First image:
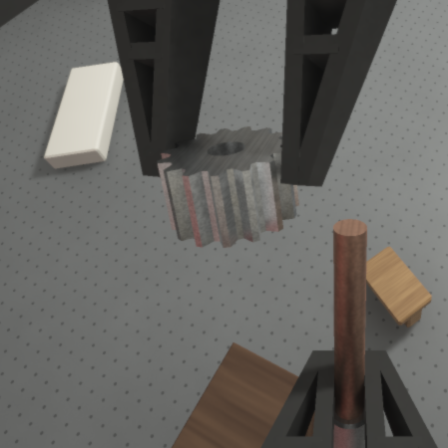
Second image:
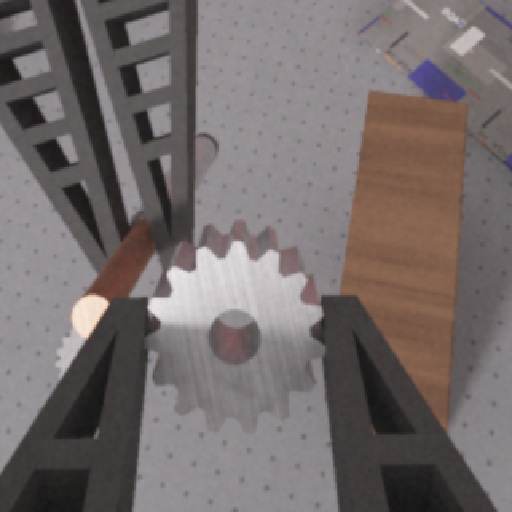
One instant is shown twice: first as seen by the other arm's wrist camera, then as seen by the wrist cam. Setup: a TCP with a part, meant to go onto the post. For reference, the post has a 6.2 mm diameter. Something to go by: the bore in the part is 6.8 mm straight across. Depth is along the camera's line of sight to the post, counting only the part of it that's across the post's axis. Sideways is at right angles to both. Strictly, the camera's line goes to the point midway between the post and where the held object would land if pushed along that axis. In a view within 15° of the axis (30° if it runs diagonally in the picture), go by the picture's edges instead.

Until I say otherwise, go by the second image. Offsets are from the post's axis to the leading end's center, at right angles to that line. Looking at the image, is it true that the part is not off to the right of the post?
No
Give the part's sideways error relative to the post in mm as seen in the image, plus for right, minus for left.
+18.4 mm
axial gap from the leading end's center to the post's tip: 1.0 mm
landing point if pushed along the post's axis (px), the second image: (237, 300)
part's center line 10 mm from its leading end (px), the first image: (229, 164)
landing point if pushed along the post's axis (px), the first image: (237, 217)
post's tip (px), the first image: (350, 227)
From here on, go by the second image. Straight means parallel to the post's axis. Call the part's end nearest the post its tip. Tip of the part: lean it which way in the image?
Right
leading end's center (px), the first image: (236, 212)
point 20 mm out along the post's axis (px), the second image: (50, 382)
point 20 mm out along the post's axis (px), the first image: (350, 122)
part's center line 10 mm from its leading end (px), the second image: (235, 328)
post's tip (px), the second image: (92, 317)
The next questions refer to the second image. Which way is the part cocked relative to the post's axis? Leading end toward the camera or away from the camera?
away
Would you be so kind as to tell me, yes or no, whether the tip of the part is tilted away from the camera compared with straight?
Yes
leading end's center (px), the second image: (236, 303)
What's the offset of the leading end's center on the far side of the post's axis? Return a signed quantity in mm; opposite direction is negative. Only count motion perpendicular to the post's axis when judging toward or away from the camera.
-11.3
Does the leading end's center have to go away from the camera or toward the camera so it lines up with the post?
away
